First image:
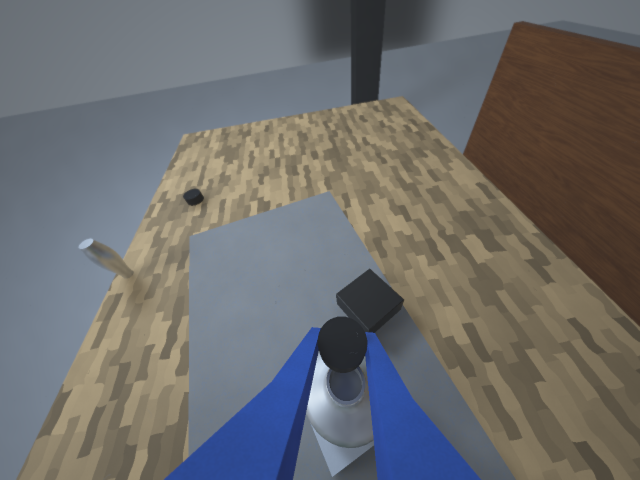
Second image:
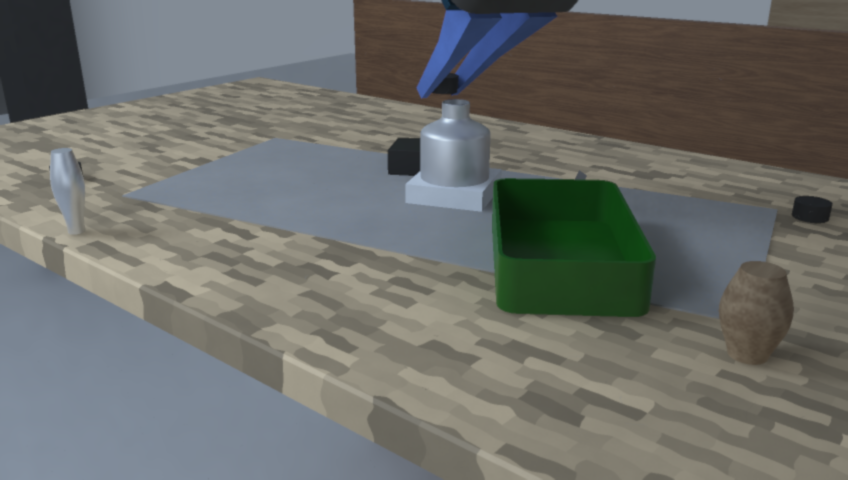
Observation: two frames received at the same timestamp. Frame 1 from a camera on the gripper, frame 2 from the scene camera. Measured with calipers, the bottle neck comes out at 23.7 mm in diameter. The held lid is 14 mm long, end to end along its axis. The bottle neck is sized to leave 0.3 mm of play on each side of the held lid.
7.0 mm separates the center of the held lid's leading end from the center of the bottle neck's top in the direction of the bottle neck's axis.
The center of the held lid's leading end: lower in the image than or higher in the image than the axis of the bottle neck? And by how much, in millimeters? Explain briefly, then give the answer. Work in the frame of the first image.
Lower end at (341, 347), bottle neck at (345, 381)
Gap along the axis ≈ 7.0 mm
Pushed straight on, it lands at (342, 350)
Its miss has a component of 31.1 px up in the image
Scale that way ≈ 1.81 px/mm
Offset = 31.1 / 1.81 = 17.2 mm
Final answer: 17.2 mm higher

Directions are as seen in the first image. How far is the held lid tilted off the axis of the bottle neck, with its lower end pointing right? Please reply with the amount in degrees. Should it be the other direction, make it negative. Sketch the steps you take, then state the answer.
Lower end at (341, 347)
10 mm back along its center line: (342, 342)
If it were straight, that would be at (341, 342)
The difference has a component of 0.8 px right
At about 1.73 px/mm, that's 0.8 / 1.73 = 0.5 mm
Its upper end leans asin(0.5 / 10) = 3° that way, so its lower end points left
Final answer: -3

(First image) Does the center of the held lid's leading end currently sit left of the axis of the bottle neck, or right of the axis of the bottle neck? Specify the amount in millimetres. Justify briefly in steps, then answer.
Lower end at (341, 347), bottle neck at (345, 381)
Gap along the axis ≈ 7.0 mm
Pushed straight on, it lands at (342, 350)
Its miss has a component of 1.4 px left
Scale that way ≈ 1.64 px/mm
Offset = 1.4 / 1.64 = 0.9 mm
Final answer: 0.9 mm left
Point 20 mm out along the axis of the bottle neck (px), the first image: (344, 374)
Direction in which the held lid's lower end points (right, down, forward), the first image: [0.06, 0.60, 0.80]
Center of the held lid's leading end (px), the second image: (441, 91)
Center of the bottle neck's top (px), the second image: (456, 102)
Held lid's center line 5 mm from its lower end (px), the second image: (441, 85)
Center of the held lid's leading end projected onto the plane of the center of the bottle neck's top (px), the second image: (441, 99)
